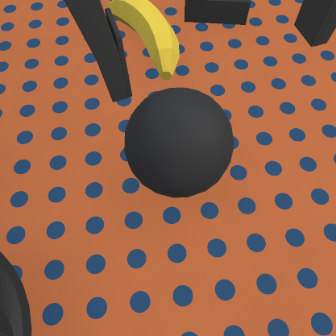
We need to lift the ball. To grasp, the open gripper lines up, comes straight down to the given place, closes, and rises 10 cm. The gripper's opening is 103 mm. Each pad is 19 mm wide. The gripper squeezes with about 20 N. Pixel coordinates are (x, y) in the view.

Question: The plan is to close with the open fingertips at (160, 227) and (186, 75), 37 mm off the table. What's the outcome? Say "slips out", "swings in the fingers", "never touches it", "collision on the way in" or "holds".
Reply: holds
